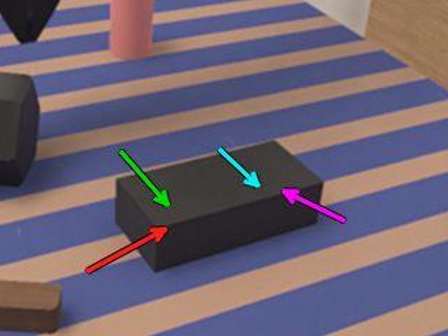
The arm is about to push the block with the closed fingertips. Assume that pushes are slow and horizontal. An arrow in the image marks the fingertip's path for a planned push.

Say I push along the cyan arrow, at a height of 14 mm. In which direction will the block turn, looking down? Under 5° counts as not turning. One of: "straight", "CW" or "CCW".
CW
